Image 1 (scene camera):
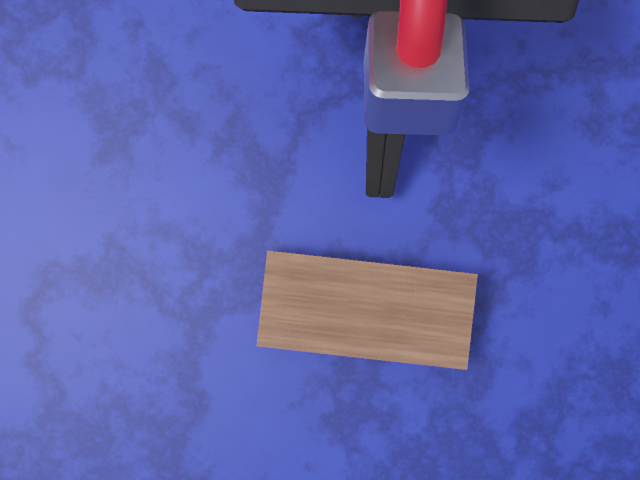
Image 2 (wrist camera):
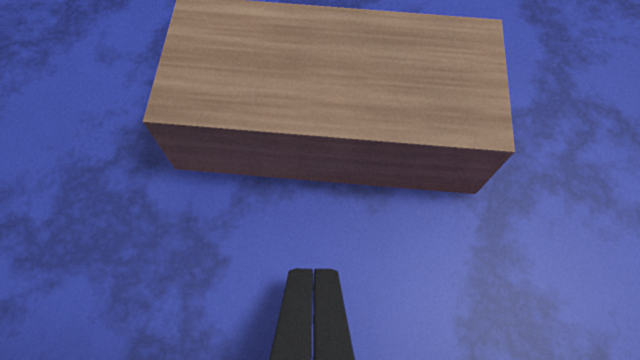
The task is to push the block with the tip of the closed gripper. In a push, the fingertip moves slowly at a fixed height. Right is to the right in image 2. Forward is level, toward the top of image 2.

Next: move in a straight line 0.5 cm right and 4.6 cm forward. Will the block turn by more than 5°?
No

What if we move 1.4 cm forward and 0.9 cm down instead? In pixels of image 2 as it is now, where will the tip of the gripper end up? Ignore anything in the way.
(312, 232)

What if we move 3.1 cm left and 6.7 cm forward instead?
(218, 68)
